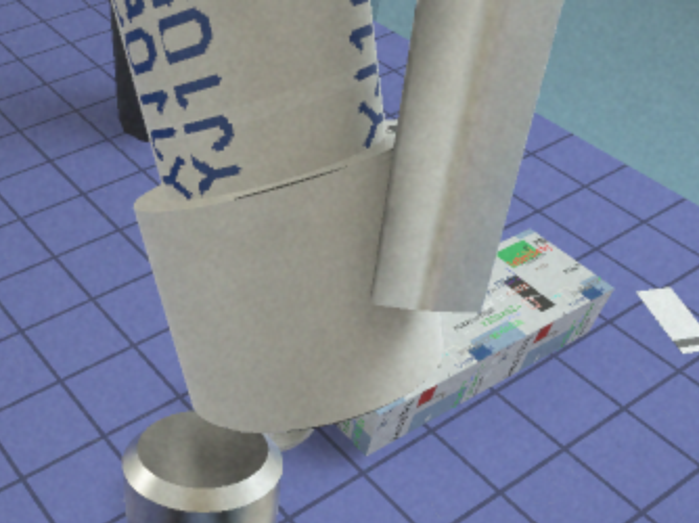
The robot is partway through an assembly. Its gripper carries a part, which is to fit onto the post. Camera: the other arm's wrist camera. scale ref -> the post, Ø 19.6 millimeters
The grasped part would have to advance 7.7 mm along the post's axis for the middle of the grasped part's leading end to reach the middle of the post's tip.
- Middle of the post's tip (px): (202, 446)
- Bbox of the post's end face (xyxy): [137, 410, 268, 488]
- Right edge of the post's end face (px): (268, 451)
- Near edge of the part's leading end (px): (312, 430)
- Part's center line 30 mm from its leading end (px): (256, 87)
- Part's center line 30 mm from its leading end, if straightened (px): (349, 80)
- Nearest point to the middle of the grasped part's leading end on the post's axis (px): (203, 391)
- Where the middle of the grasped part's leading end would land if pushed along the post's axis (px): (305, 425)
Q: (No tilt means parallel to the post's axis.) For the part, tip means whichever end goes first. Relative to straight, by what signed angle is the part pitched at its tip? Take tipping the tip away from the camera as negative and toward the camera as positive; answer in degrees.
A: +7°
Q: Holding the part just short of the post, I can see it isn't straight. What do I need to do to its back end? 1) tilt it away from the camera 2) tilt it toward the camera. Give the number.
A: 2
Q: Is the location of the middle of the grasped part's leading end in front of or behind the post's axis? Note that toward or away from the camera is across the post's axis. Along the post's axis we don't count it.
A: Behind
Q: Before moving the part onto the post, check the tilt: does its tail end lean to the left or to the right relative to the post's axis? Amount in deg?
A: Left, 16 degrees
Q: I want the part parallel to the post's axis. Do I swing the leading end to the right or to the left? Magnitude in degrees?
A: Left, 16 degrees
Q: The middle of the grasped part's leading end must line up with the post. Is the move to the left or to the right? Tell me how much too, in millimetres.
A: Left, 12.4 mm
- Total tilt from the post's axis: 18 degrees
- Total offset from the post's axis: 13.7 mm
